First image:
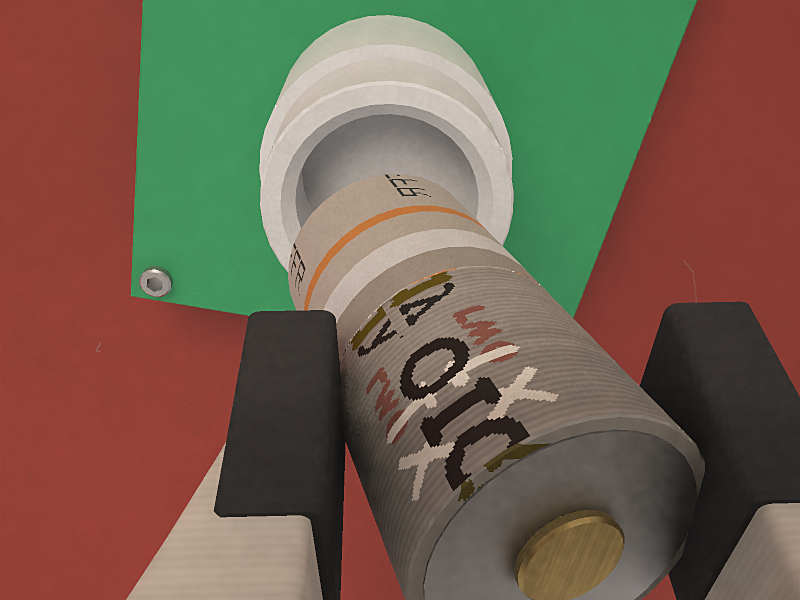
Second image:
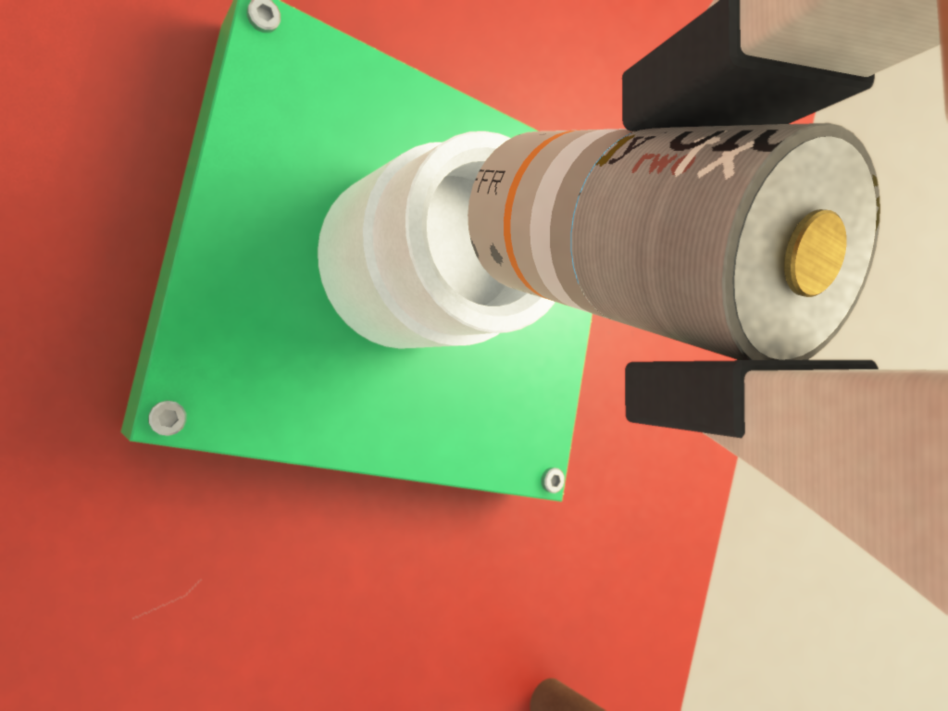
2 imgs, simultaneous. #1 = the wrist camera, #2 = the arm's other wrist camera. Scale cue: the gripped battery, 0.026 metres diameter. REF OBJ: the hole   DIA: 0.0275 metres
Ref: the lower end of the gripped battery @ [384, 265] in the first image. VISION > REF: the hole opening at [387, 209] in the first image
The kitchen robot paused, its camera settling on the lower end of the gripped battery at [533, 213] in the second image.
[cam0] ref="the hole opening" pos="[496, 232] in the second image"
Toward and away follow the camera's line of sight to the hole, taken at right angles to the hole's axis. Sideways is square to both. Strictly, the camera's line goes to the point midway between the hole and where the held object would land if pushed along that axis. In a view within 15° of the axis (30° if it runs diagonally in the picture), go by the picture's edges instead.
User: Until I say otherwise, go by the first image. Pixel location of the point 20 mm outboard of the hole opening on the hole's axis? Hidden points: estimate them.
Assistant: [389, 273]
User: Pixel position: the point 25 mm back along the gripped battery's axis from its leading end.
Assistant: [451, 371]
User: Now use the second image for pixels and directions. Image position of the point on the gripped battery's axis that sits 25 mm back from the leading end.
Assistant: [640, 228]
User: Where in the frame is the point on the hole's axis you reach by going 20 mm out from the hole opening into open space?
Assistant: [566, 210]
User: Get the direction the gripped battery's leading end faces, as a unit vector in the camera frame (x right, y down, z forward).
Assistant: [-0.50, -0.26, 0.82]
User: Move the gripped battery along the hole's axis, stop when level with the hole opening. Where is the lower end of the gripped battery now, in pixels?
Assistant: [487, 228]
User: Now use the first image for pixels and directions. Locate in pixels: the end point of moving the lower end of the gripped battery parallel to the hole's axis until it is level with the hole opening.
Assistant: [383, 222]
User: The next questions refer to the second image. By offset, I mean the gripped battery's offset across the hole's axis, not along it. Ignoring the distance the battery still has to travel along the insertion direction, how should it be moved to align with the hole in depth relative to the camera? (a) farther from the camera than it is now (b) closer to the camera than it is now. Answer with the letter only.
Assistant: a
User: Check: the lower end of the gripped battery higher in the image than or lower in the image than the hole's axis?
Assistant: Higher
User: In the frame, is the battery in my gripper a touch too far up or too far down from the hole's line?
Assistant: up
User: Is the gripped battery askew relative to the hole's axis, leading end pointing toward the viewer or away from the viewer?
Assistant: Away
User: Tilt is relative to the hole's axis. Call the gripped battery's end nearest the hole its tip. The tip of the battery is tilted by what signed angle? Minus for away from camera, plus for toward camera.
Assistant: -5.8°
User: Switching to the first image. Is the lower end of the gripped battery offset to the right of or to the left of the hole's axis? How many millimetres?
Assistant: 0.6 mm left
